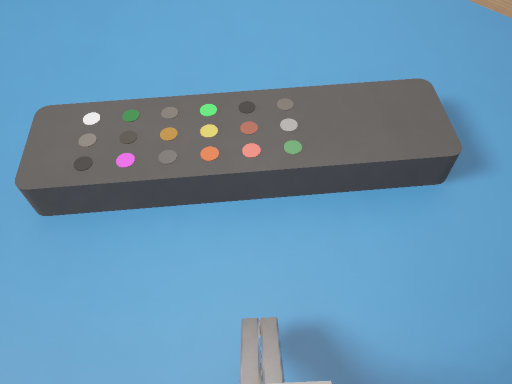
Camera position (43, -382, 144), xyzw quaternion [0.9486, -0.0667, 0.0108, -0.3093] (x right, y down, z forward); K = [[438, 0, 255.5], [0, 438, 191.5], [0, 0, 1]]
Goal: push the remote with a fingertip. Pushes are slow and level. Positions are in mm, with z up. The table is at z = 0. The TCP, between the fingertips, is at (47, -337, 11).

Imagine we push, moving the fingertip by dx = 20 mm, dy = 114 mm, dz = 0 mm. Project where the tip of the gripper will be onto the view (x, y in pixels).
(269, 80)

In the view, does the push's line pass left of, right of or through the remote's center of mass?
Right of it

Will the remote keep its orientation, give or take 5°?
No.

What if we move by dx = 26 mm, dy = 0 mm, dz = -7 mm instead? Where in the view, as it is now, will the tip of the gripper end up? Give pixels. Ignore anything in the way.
(340, 325)

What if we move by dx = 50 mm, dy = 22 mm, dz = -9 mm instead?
(387, 258)
